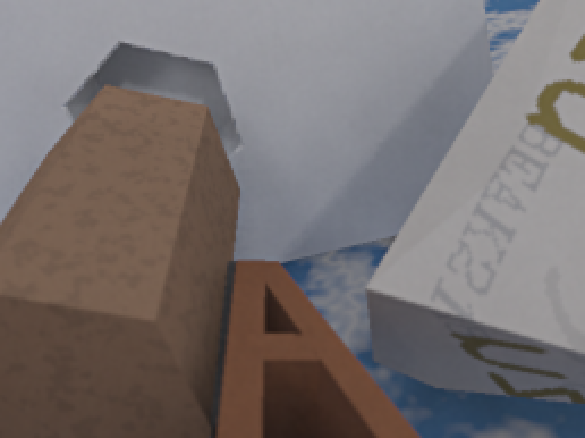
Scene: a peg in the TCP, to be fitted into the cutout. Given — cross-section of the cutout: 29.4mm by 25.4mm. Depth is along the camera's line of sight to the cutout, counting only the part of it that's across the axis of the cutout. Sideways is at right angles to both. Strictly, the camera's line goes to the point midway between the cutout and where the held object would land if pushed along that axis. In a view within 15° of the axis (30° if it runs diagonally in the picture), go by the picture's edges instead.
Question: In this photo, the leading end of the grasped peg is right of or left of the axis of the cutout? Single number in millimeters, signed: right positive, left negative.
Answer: 1.1

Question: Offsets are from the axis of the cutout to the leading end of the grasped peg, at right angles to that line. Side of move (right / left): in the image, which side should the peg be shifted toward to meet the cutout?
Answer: Left

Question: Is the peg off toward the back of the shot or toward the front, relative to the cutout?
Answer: Toward the back
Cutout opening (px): (154, 126)
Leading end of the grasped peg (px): (146, 171)
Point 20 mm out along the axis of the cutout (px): (132, 186)
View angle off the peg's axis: 31 degrees
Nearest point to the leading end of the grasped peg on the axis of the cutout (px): (140, 164)
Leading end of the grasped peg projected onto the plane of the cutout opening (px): (159, 133)
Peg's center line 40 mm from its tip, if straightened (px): (75, 367)
